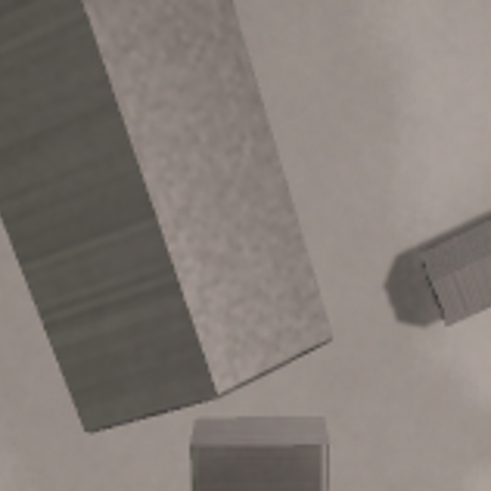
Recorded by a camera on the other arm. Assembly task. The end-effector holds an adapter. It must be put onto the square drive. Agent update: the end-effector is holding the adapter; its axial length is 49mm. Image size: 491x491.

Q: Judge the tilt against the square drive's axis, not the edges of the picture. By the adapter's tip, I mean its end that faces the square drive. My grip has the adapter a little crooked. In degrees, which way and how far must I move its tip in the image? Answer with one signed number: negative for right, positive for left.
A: 18°

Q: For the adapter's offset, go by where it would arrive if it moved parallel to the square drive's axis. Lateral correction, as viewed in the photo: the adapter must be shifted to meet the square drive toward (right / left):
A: Right

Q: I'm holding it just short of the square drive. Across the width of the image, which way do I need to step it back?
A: To the right.
